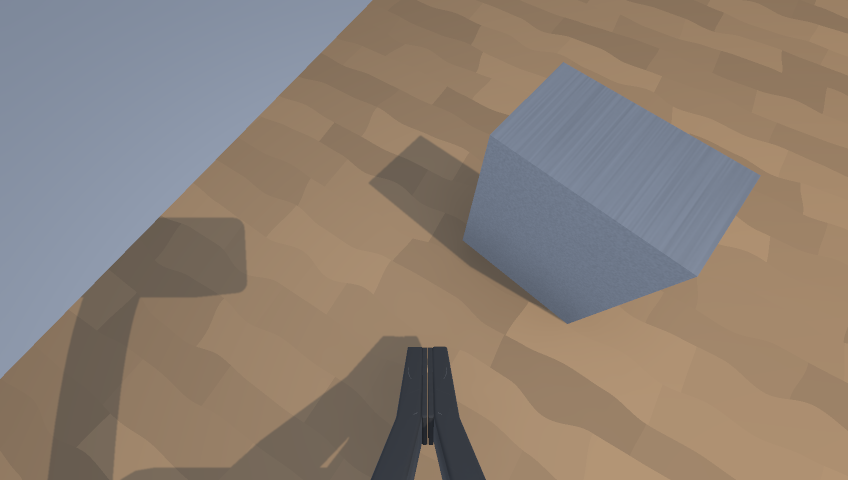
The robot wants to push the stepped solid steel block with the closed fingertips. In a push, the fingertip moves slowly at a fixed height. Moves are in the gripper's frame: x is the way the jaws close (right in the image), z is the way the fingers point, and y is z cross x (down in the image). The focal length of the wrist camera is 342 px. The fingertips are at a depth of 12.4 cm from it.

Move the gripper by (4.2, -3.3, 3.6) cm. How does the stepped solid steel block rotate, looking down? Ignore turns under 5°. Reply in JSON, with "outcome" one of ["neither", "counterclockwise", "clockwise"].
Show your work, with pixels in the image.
The push goes from (427, 360) to (528, 234).
In the image, it goes mostly up.
The center of mass is at (576, 204). Projected to the push's height, it's at (561, 221).
The push's line passes left of the center of mass.
Pushing up, left of the center of mass, turns it clockwise.
Answer: {"outcome": "clockwise"}

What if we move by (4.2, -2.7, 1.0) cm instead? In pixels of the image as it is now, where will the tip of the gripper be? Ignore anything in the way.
(546, 279)

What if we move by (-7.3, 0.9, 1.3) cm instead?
(249, 353)
